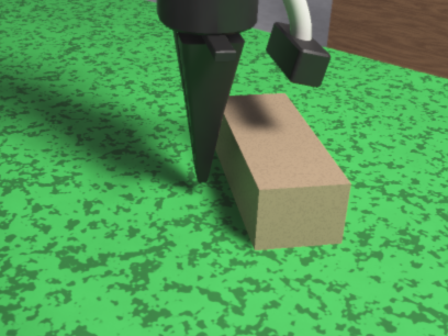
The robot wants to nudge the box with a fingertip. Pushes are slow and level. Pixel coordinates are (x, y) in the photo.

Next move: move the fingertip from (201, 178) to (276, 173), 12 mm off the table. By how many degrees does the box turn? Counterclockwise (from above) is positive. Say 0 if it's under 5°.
0
